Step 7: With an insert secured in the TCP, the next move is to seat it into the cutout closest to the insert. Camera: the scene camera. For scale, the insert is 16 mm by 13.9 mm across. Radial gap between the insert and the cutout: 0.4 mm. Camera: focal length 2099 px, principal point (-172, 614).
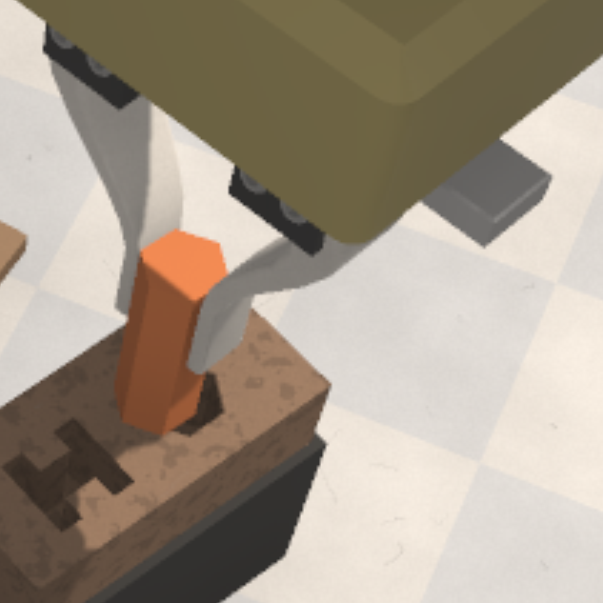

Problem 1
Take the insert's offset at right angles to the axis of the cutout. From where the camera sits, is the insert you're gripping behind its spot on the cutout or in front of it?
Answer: In front
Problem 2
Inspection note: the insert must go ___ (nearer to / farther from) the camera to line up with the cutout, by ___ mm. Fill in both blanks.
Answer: Farther from, 2.7 mm
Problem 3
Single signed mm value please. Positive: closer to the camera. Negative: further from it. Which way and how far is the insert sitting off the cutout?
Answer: 2.7
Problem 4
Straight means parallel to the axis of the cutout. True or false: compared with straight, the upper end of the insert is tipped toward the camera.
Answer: False
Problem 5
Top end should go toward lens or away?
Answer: toward
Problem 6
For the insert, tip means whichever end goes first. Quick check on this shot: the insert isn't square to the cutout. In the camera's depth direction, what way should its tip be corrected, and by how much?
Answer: Away from the camera, 4°
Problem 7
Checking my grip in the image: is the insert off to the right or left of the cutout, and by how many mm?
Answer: Left, 4.6 mm
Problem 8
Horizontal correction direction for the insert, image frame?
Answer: right
